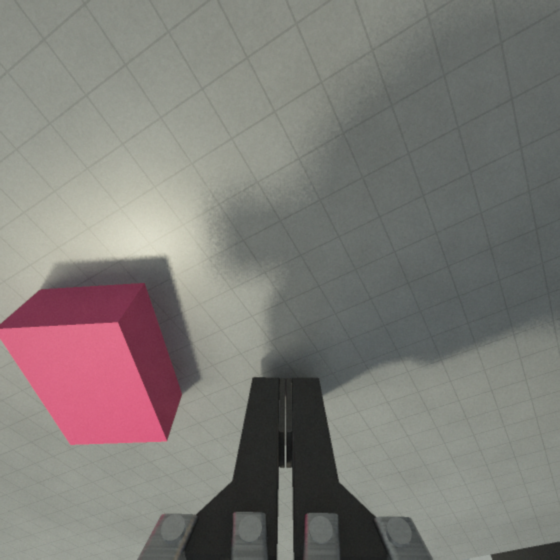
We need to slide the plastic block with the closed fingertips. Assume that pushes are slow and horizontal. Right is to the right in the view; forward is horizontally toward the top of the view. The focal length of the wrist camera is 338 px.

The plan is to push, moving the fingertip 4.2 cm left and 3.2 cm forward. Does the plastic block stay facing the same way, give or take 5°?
No.

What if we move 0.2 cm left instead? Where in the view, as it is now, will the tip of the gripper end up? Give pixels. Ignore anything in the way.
(278, 396)

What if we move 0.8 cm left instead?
(260, 396)
